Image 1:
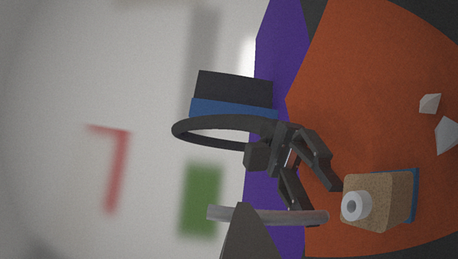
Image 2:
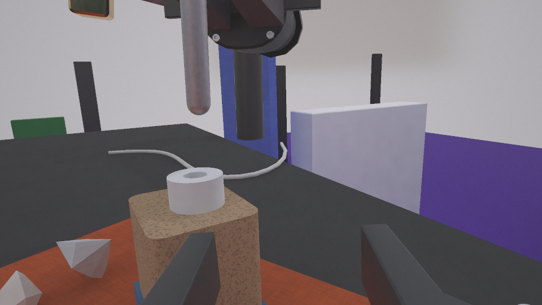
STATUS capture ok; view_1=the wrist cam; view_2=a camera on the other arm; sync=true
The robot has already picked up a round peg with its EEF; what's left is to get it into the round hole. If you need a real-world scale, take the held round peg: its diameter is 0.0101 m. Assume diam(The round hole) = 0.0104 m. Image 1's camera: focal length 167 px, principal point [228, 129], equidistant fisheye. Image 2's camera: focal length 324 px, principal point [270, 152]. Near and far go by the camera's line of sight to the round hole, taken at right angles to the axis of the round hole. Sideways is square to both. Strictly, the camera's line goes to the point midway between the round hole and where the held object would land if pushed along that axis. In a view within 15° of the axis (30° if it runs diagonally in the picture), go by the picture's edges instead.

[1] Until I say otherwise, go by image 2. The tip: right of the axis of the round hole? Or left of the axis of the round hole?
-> right

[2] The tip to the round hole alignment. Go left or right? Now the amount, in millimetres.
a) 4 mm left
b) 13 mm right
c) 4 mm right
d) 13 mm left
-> a

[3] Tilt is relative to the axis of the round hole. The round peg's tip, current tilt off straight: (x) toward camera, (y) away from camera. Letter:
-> y

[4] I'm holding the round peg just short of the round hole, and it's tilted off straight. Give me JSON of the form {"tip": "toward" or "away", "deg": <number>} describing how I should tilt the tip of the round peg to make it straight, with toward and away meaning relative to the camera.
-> {"tip": "toward", "deg": 7}

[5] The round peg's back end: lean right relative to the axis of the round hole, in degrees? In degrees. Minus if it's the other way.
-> 1

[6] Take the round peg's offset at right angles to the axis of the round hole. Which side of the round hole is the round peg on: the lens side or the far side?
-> the far side
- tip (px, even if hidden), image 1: [328, 216]
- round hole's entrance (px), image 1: [351, 206]
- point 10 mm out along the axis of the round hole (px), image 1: [342, 207]
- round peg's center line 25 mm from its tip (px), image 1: [296, 218]
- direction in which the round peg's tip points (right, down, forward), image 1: [0.99, 0.12, -0.05]
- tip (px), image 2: [199, 114]
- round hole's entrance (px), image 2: [195, 174]
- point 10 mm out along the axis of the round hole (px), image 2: [193, 152]
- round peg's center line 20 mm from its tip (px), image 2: [196, 67]
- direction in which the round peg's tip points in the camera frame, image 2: [-0.02, 0.94, 0.33]
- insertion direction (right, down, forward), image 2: [0.03, 0.98, 0.22]
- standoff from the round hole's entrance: 26 mm
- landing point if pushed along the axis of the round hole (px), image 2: [203, 171]
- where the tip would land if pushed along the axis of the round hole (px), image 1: [352, 212]
